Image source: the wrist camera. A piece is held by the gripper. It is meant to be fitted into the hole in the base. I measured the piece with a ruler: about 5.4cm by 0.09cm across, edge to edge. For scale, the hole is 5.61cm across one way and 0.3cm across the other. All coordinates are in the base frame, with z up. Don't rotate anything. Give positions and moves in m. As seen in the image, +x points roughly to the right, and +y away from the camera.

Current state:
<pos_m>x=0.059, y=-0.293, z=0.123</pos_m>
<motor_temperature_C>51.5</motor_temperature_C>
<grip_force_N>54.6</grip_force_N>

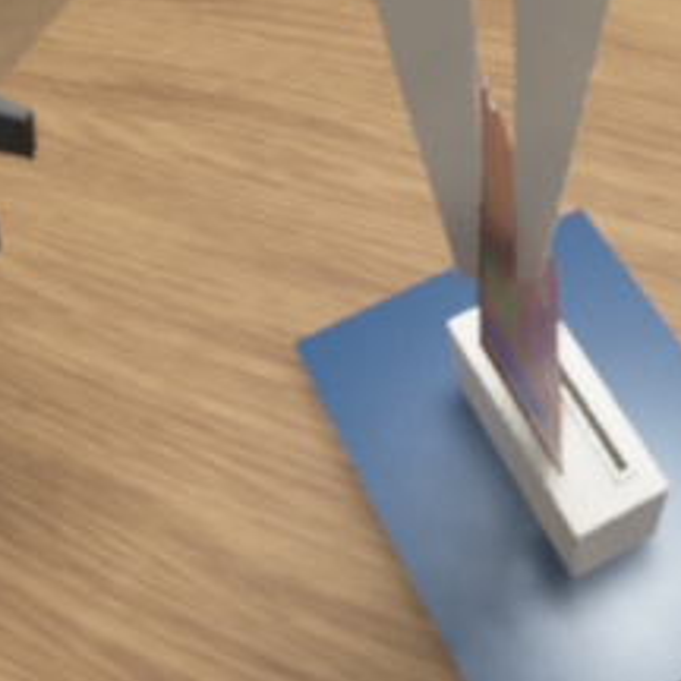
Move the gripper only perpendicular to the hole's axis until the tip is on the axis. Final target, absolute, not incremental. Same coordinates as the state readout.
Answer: x=0.061, y=-0.290, z=0.123
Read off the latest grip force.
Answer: 54.6 N
